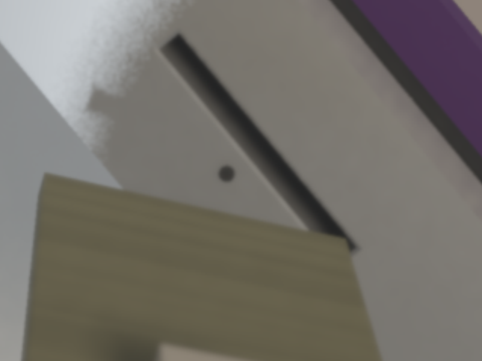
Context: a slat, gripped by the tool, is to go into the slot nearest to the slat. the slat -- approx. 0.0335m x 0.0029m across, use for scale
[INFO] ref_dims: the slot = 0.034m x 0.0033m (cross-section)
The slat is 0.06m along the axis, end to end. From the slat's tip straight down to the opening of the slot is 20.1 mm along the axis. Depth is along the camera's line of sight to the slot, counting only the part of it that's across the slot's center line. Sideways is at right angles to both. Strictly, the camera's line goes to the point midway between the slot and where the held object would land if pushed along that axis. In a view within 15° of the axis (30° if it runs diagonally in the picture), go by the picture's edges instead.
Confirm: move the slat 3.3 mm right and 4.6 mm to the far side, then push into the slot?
No. That move goes the wrong way. Tilt the slat's back end 16.2° left and 9.1° to the near side, pivoting on its tip. Roll it 32.9° clockwise, as seen from its back end. Move the slat 3.3 mm right and 4.6 mm to the near side. Then slide it straight in.
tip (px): (194, 216)
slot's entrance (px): (257, 149)
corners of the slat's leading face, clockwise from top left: (44, 171), (345, 238), (337, 260), (38, 194)
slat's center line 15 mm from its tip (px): (203, 296)
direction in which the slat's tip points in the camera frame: [-0.08, -0.37, 0.93]
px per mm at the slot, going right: 8.3
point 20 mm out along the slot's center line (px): (239, 192)
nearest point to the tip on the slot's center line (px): (239, 192)
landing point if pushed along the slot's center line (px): (217, 170)
